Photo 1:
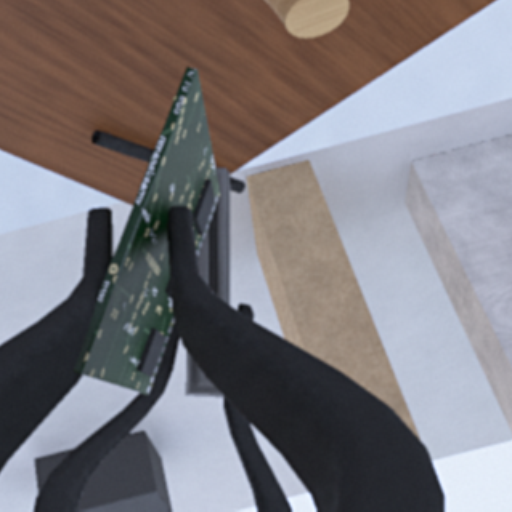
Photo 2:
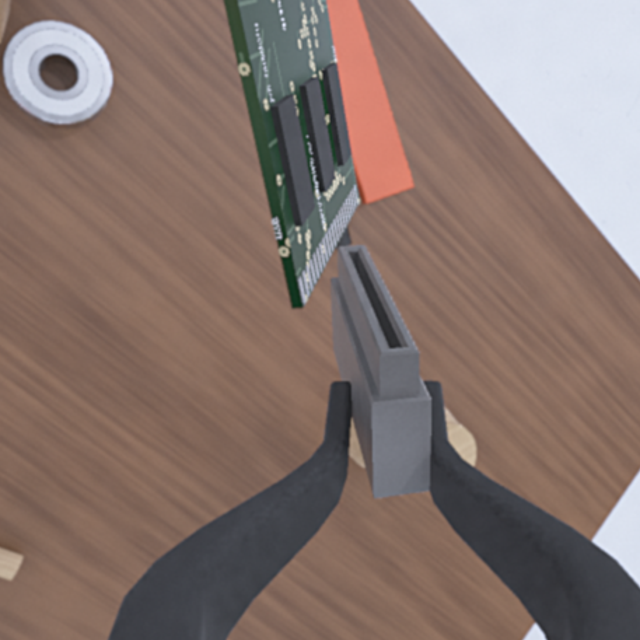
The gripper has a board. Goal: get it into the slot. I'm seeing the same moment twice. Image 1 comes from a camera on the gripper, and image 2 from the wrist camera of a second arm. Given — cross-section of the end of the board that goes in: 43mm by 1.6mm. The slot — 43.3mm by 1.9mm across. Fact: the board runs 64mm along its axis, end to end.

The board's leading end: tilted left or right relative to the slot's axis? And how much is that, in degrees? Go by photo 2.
7.6° right
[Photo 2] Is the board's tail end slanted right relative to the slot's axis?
No
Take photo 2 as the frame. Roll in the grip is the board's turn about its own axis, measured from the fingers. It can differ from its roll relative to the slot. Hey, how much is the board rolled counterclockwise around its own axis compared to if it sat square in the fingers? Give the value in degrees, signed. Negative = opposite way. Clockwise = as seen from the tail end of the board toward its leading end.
-22.0
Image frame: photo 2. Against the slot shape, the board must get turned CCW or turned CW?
CCW
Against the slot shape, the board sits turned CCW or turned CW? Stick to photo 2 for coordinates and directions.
CW
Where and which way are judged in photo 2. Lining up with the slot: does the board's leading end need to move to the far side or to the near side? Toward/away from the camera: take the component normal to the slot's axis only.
Far side
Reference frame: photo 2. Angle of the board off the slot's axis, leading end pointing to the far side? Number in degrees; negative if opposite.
1.3
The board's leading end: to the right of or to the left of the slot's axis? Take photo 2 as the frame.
Left
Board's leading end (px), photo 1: (181, 289)
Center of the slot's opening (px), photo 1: (213, 270)
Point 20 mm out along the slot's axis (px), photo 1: (221, 252)
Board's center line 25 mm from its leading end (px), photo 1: (168, 266)
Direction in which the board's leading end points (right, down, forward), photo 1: [0.14, 0.34, 0.93]
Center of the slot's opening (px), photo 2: (371, 289)
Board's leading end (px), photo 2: (331, 247)
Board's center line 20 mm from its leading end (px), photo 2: (307, 116)
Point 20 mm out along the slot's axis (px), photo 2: (368, 172)
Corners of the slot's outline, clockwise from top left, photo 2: (347, 248), (357, 247), (403, 345), (390, 346)
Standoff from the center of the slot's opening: 9.9 mm
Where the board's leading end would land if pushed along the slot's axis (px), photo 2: (334, 306)
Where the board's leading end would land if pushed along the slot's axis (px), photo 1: (179, 296)
